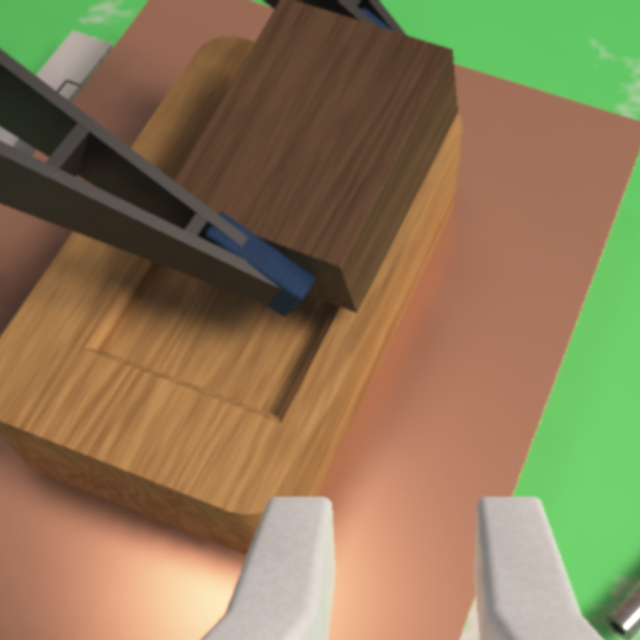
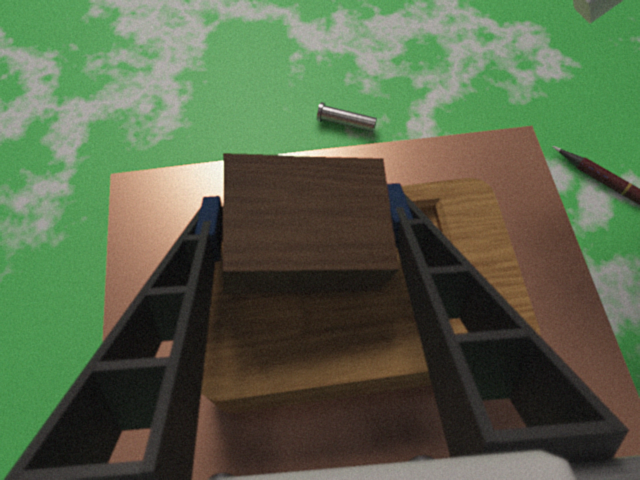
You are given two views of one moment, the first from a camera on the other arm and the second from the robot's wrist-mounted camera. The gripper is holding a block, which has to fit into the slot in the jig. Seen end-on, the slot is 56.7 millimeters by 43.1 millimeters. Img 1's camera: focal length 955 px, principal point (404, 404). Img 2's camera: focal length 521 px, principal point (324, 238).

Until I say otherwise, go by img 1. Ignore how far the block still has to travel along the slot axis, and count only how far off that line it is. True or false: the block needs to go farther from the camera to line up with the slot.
False

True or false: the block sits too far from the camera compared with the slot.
True

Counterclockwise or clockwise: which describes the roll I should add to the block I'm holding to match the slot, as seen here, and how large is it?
Counterclockwise, 3°.

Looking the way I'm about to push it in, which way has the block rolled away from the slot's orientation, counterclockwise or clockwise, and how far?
Clockwise, 3°.

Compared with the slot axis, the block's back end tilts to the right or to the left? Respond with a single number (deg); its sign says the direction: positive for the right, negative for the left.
-9

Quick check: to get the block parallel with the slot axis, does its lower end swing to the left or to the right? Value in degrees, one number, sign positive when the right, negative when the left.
-9

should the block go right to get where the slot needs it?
no

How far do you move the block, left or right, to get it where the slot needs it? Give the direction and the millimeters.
22 mm left

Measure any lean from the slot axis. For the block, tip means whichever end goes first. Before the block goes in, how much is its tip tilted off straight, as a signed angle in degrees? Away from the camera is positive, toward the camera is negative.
+6°
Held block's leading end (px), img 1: (328, 181)
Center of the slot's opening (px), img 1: (243, 275)
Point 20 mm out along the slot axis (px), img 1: (231, 221)
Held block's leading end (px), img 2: (300, 237)
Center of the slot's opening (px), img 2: (374, 262)
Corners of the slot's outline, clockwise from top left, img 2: (291, 220), (436, 202), (465, 307), (305, 329)
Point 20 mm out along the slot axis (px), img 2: (380, 238)
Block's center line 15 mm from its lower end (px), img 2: (306, 219)
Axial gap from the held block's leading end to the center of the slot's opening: 8 mm
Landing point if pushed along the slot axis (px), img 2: (301, 247)
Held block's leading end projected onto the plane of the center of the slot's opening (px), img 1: (329, 204)

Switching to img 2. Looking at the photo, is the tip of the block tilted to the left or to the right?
To the left.

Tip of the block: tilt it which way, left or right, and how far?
10° to the right
